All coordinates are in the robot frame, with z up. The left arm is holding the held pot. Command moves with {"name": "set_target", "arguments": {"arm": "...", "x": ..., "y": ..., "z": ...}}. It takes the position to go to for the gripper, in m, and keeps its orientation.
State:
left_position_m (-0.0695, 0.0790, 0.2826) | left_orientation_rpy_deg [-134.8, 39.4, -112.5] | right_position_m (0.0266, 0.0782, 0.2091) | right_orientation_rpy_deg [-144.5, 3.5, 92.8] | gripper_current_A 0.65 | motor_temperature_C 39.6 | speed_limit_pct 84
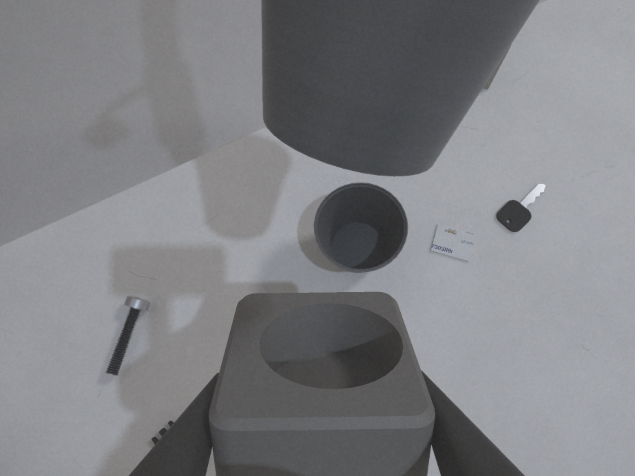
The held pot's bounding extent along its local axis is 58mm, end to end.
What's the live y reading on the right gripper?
0.0782 m

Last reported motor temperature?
39.6 C
